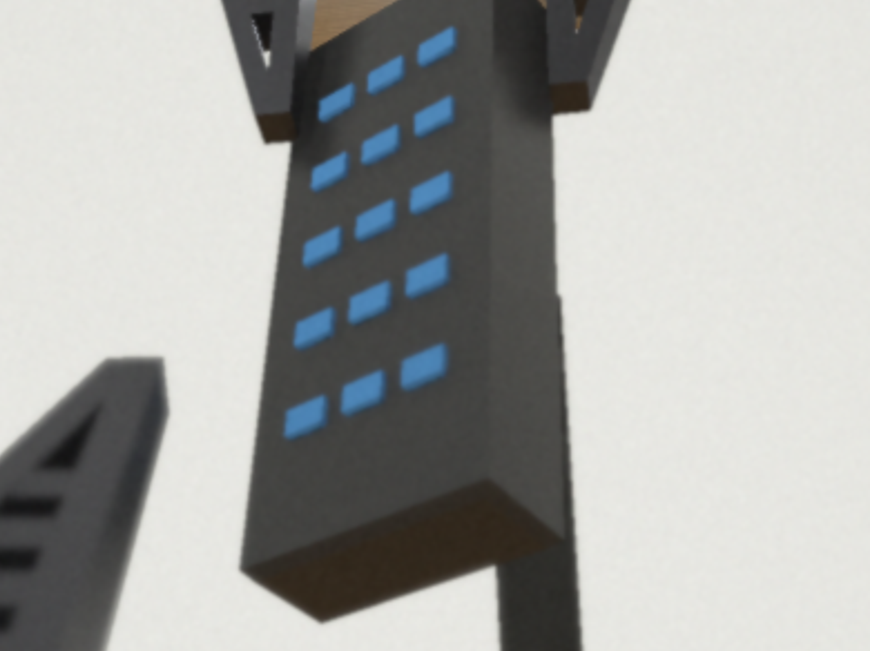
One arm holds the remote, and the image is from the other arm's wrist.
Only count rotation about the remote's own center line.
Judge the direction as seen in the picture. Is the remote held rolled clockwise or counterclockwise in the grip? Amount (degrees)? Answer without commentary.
Counterclockwise, 27°
